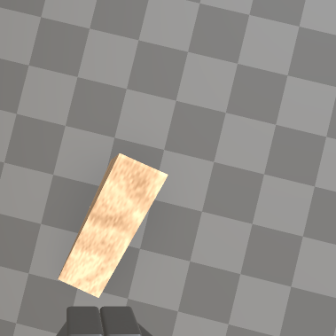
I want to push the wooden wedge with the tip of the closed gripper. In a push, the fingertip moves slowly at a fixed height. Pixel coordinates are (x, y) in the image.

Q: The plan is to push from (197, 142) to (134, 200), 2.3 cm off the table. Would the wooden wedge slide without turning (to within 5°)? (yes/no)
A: yes
